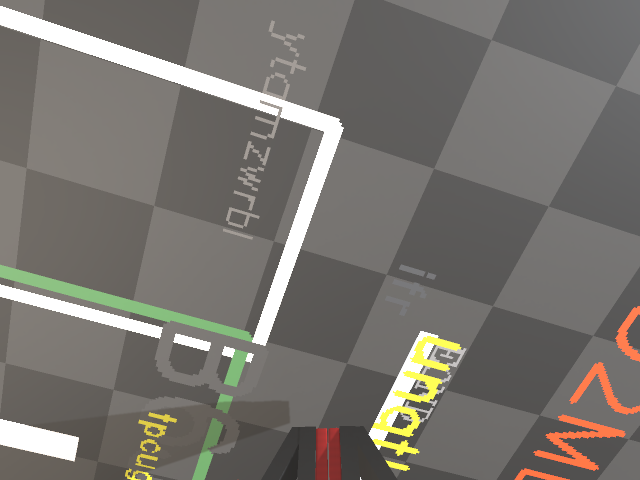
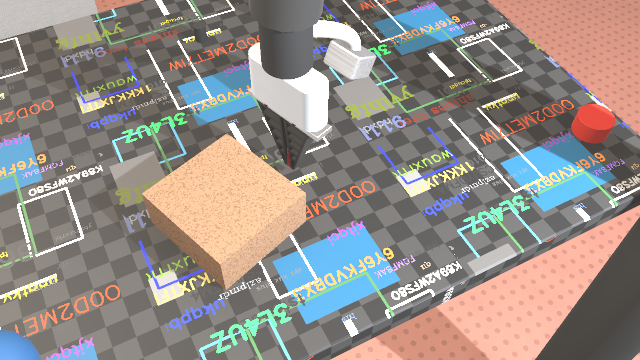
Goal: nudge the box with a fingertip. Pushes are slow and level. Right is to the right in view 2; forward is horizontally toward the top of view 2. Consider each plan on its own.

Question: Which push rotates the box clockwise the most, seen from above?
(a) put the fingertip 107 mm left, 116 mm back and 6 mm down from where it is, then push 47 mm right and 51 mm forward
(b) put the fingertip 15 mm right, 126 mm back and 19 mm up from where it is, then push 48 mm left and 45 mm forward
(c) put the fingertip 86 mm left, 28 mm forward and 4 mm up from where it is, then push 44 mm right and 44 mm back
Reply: (c)

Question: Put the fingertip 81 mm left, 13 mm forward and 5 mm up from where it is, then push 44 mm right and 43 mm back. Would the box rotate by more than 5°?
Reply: Yes

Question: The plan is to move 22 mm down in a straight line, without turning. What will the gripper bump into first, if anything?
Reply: The table
